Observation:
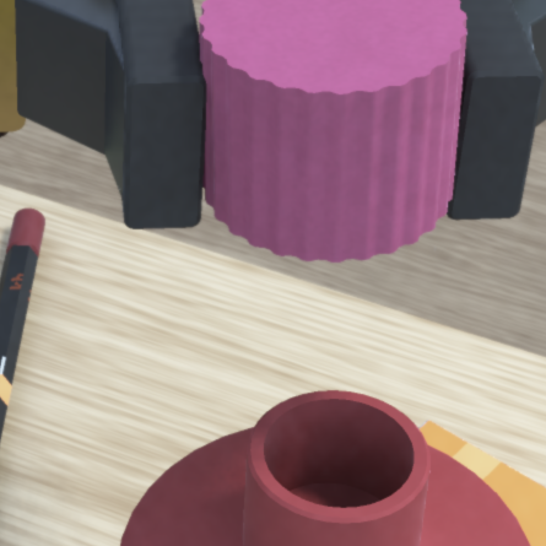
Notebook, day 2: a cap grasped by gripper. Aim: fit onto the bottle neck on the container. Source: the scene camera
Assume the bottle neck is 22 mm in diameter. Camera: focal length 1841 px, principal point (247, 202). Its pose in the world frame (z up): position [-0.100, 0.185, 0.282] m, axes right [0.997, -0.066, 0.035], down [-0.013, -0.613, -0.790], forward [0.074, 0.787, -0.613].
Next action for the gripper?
Move the cap 3.9 mm right and 3.8 mm towards the camera. Then slide it straight on.

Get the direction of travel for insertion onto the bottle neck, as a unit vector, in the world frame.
[0.00, 0.00, -1.00]

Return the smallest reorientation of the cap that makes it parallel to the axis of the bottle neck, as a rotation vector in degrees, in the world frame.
[0, 2, 0]

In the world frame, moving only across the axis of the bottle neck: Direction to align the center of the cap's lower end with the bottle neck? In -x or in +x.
+x

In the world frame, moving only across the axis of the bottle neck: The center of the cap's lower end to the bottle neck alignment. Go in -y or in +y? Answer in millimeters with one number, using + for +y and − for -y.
-4.3

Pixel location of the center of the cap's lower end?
(327, 182)

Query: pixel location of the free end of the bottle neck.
(338, 451)

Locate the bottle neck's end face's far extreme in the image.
(343, 390)

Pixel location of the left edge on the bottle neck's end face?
(251, 443)

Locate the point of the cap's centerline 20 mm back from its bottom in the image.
(332, 26)

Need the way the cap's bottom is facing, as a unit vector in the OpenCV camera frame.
[0.00, 0.79, 0.62]

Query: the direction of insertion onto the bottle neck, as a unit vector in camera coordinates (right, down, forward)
[-0.03, 0.79, 0.61]

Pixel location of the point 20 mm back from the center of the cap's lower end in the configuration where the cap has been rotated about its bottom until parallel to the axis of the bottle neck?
(339, 25)

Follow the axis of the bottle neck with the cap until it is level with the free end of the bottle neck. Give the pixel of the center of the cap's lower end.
(308, 426)

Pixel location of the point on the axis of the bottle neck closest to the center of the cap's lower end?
(361, 206)
